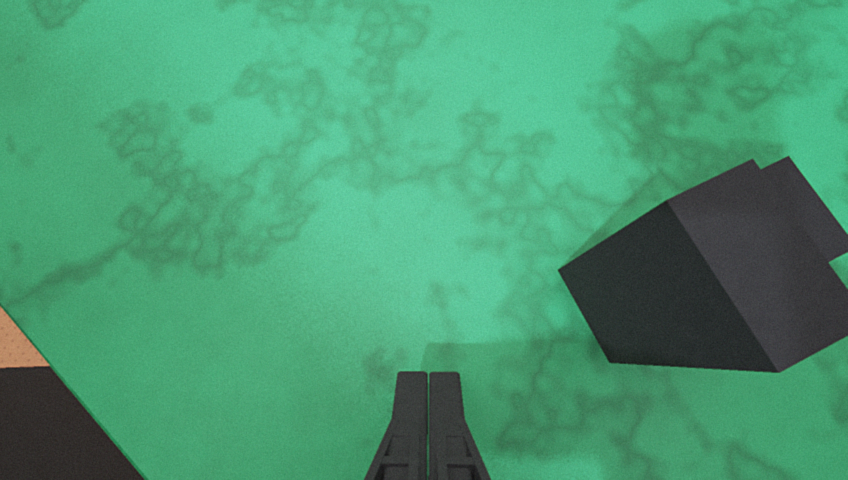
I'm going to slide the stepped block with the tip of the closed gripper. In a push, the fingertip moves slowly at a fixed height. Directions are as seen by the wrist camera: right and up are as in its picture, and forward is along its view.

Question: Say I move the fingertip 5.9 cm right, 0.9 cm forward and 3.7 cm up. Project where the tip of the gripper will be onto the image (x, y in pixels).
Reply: (611, 267)

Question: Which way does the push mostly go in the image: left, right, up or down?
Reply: right

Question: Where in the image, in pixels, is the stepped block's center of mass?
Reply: (691, 267)

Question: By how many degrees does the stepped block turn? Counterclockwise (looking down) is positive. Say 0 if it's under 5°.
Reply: -12
